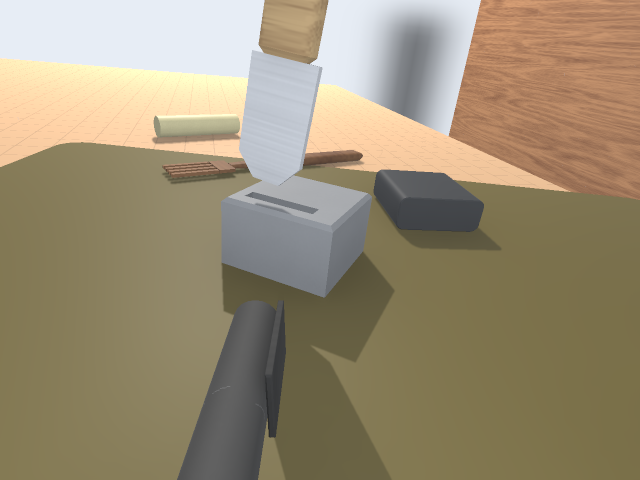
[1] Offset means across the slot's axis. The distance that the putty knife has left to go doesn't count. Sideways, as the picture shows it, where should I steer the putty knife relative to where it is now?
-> Further right
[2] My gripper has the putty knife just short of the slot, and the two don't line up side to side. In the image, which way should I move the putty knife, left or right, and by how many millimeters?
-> Right, 5.7 mm
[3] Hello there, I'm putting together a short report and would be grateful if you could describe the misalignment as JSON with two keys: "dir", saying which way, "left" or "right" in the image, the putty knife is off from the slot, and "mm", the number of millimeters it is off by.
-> {"dir": "left", "mm": 5.7}
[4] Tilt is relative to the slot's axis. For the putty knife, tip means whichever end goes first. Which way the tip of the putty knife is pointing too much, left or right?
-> It points too much to the left.
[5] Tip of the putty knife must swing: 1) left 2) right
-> 2
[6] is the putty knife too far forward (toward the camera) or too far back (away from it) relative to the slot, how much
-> too far back, 3.3 mm
